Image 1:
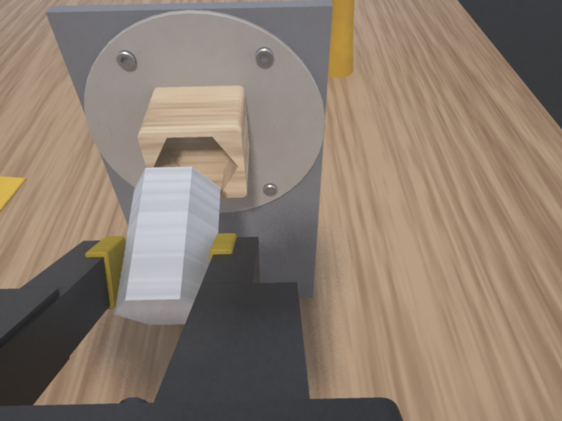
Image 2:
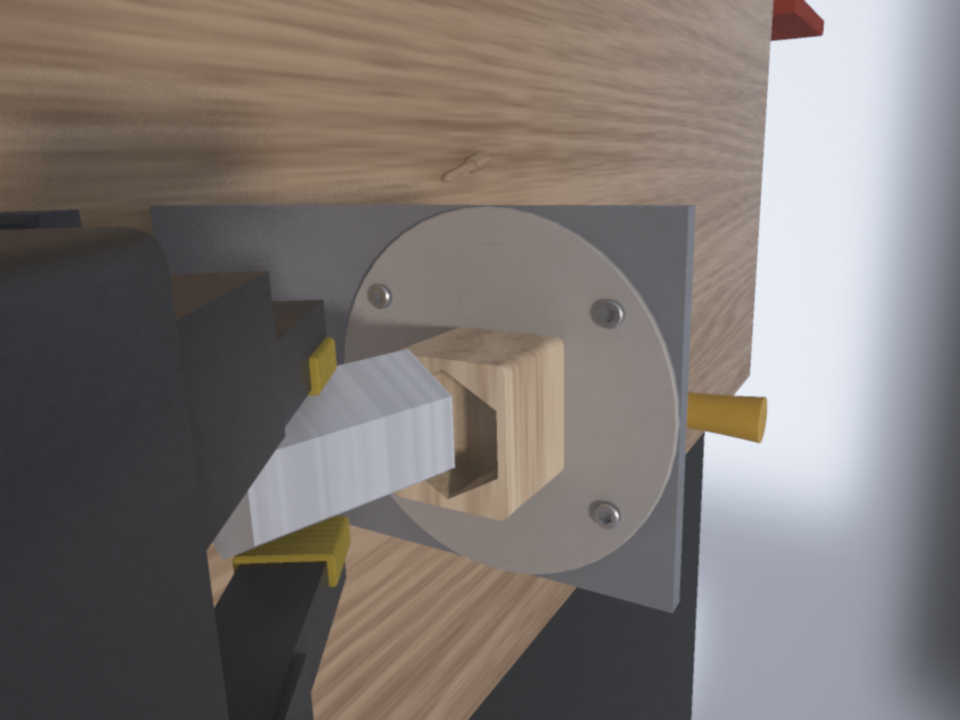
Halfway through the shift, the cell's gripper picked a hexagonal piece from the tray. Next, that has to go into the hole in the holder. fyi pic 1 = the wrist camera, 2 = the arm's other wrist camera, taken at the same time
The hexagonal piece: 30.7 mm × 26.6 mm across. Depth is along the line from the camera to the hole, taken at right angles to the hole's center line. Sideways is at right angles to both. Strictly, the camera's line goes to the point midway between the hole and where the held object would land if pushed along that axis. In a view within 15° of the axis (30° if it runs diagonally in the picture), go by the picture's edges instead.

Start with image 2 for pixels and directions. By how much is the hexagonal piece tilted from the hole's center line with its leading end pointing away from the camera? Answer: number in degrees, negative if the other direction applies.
-13
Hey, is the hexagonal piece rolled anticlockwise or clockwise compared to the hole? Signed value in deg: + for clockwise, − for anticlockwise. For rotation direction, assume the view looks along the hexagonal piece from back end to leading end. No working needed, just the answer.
0
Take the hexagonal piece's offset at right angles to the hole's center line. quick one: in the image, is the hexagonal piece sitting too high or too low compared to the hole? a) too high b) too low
a
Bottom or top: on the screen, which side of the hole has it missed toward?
top
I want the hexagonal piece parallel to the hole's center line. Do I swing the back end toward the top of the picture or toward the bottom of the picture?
Down
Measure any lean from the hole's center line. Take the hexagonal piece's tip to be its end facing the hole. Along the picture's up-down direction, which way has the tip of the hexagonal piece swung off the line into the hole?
Downward
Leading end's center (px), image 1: (177, 188)
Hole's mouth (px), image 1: (195, 167)
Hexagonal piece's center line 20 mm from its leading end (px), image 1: (171, 239)
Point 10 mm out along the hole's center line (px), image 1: (192, 186)
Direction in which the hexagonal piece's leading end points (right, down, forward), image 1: [-0.02, -0.87, 0.49]
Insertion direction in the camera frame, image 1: [-0.02, -0.71, 0.70]
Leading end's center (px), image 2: (412, 418)
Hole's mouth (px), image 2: (444, 435)
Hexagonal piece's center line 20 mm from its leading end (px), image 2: (333, 443)
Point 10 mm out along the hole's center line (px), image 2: (419, 450)
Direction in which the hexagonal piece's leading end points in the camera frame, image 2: [0.72, -0.20, 0.67]
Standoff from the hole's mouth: 7.6 mm
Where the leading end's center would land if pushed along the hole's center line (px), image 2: (431, 408)
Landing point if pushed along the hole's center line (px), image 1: (180, 174)
